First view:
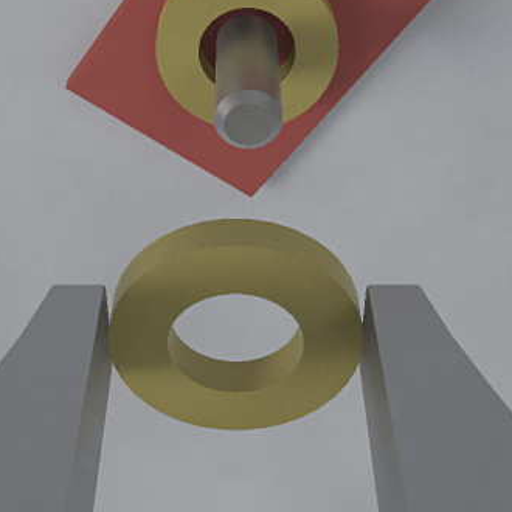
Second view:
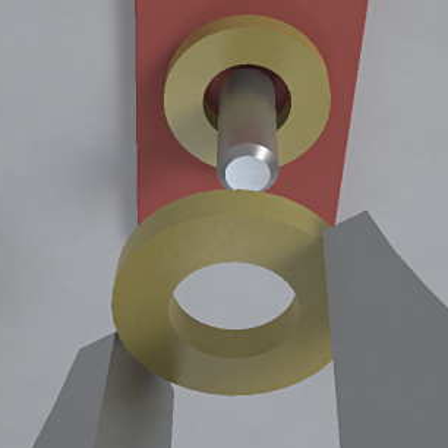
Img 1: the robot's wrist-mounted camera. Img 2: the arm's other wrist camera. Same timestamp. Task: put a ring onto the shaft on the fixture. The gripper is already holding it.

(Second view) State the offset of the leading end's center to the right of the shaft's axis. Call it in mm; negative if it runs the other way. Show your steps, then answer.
Leading end at (234, 283), shaft at (247, 174)
Gap along the axis ≈ 36.5 mm
Pushed straight on, it lands at (235, 141)
Its miss has a component of 11.9 px left
Scale that way ≈ 5.81 px/mm
Offset = 11.9 / 5.81 = 2.0 mm
=> -2.0
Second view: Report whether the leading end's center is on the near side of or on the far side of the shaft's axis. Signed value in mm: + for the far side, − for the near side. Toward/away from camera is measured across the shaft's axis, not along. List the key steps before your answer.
The second view: leading end at (234, 283), shaft at (247, 174)
The first view: leading end at (235, 314), shaft at (248, 124)
Let g be the gap along the axis, d the offset away from the second view's camera, and s the offset to the right in the second view
s ≈ -2.0 mm
In the second view it looks 15.0 mm out along the axis: 0.57 g + 0.82 d + 0.01 s = 15.0
In the first view it looks 25.1 mm out along the axis: 0.53 g - 0.7 d - 0.48 s = 25.1
Solving: g = 36.4 mm, d = -7.0 mm
=> -7.0
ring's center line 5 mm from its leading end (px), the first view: (235, 341)
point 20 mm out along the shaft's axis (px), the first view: (250, 199)
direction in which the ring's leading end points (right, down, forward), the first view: [0.02, -0.59, 0.81]
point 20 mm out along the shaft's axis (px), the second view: (248, 247)
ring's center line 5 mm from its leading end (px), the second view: (233, 308)
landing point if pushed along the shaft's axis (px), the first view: (235, 161)
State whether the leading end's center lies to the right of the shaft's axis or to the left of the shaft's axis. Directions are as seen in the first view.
left
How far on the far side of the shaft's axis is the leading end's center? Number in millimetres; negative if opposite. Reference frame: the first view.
+6.9
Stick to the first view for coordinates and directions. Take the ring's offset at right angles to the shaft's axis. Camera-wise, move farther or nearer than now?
Nearer
